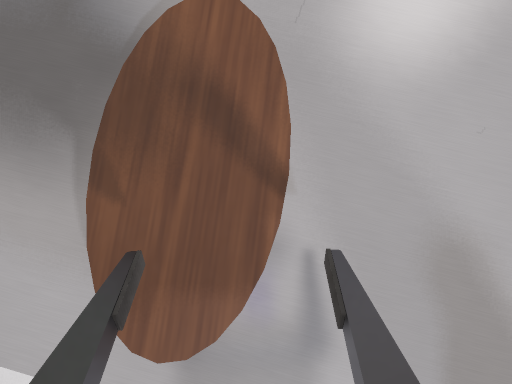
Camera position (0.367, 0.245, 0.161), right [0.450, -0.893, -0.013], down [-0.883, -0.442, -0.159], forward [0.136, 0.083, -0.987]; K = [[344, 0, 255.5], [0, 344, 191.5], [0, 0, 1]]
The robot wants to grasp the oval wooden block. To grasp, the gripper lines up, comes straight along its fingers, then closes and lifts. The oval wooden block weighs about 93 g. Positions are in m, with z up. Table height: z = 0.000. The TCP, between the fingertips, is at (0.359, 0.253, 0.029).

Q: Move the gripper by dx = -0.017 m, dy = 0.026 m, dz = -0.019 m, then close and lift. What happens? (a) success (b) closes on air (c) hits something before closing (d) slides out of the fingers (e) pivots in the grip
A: c
